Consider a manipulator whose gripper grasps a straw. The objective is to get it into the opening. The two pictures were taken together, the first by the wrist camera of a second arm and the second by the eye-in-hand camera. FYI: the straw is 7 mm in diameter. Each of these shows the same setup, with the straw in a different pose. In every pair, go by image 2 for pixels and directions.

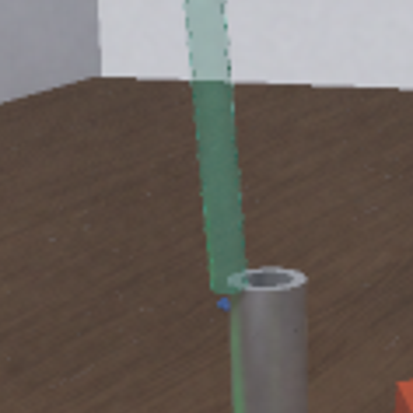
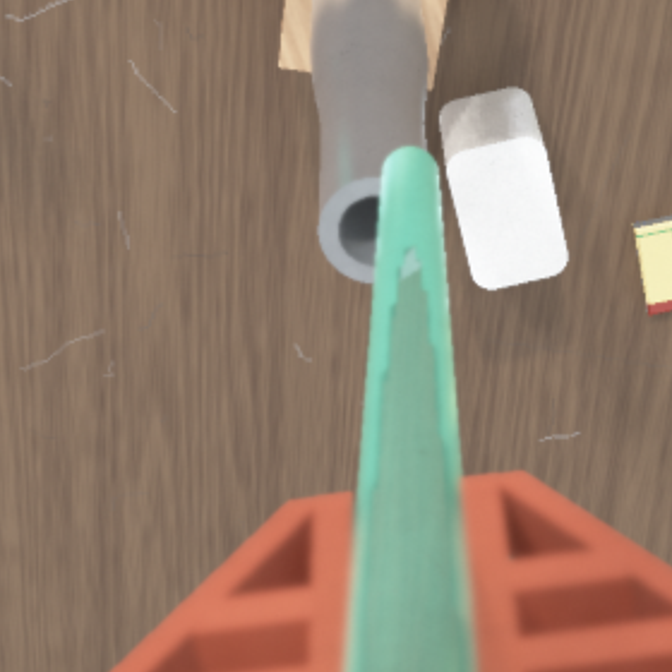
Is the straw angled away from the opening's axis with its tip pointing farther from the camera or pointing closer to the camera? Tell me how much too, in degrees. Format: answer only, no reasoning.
11° farther

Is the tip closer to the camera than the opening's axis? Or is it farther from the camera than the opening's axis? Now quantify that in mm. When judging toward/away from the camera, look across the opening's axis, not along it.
7.9 mm closer

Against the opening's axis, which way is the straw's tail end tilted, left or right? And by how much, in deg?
1° left
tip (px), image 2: [410, 174]
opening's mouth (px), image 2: [377, 231]

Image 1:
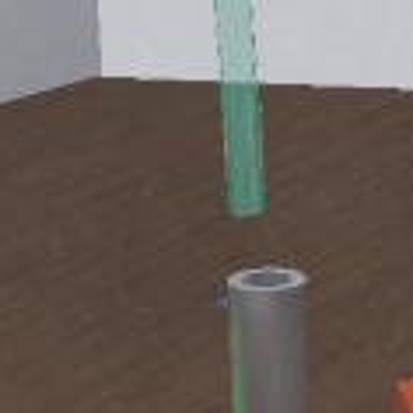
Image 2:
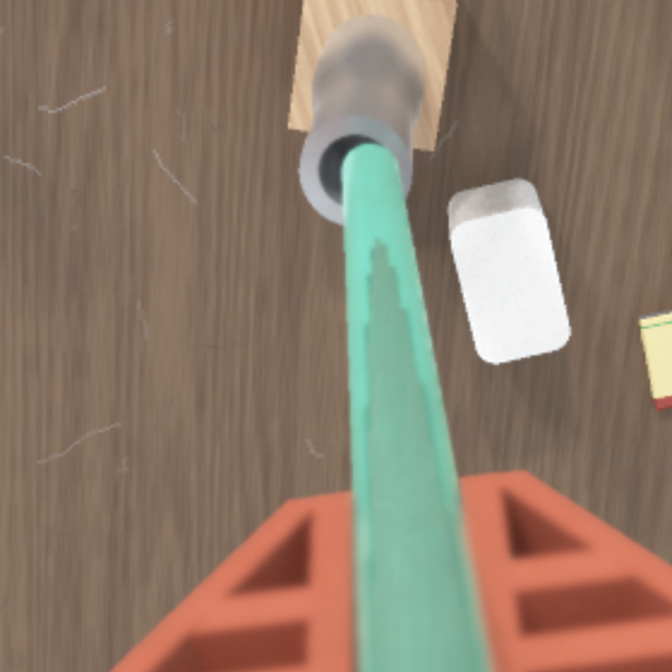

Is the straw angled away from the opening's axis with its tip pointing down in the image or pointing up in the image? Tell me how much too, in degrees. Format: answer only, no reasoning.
0°

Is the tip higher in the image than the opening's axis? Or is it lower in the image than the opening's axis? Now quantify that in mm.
2.9 mm higher

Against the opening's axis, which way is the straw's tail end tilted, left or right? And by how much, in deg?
3° right
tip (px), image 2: [370, 171]
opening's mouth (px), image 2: [355, 171]

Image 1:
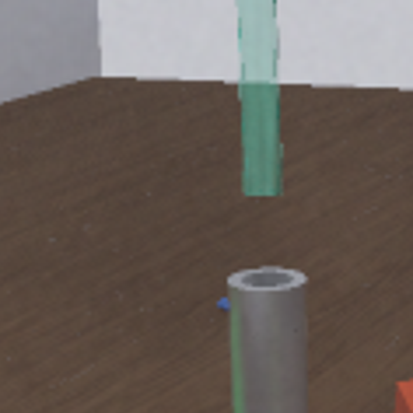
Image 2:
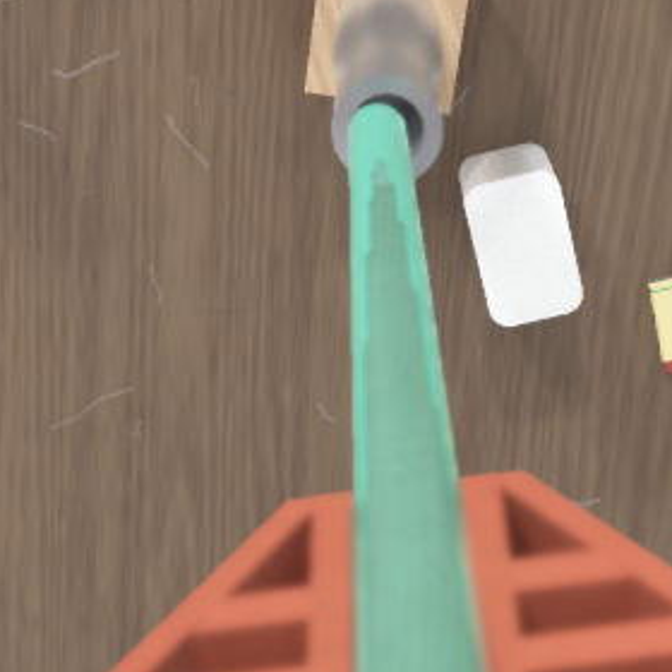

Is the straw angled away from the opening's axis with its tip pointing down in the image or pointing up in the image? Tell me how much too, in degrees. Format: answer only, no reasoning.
2° up

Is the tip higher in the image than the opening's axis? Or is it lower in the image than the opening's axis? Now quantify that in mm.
3.5 mm higher

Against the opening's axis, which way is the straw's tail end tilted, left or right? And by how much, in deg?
1° right
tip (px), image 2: [377, 131]
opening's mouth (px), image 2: [387, 131]
